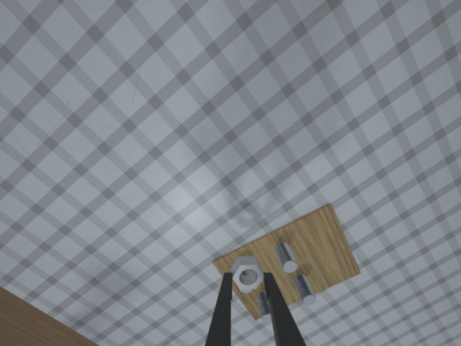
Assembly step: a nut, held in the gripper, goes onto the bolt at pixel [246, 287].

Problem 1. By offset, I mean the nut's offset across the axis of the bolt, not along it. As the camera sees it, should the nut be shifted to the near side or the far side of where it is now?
the far side

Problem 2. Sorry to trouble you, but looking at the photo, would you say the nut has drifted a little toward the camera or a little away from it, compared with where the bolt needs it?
toward

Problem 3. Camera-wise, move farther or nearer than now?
Farther

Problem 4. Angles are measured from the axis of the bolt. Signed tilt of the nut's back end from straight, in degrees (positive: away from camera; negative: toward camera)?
-6.1°

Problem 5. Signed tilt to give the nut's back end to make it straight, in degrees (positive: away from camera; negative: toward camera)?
+6.1°
